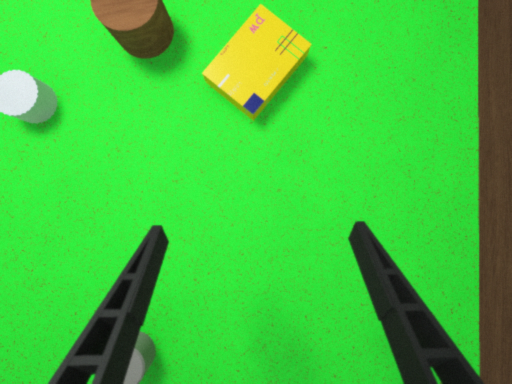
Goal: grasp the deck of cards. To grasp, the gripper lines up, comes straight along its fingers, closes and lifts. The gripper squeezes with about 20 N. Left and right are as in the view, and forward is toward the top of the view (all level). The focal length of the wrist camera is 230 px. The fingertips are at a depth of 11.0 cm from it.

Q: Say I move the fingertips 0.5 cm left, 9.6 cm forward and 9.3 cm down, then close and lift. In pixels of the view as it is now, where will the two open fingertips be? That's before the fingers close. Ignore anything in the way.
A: (202, 111) and (301, 109)

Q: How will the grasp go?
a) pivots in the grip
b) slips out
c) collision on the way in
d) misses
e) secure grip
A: b

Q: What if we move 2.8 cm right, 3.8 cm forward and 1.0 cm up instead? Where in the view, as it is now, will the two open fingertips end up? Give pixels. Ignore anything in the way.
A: (222, 149) and (423, 145)

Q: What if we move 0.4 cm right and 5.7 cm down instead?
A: (201, 222) and (323, 220)

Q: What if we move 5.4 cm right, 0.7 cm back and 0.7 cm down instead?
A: (278, 245) and (451, 242)
